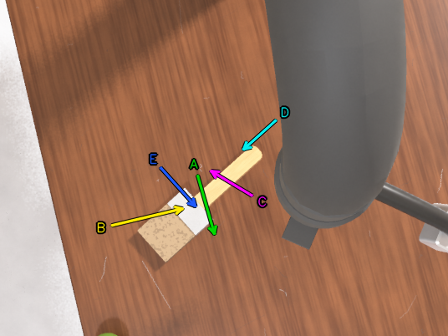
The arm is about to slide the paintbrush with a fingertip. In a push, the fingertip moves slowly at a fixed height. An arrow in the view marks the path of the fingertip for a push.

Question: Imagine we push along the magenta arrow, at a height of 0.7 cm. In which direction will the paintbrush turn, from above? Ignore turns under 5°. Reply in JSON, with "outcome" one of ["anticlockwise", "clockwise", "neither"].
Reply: {"outcome": "anticlockwise"}

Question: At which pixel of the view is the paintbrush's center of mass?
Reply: (195, 207)

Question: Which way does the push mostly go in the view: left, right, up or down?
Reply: left

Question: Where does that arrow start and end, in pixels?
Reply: From (251, 195) to (211, 171)
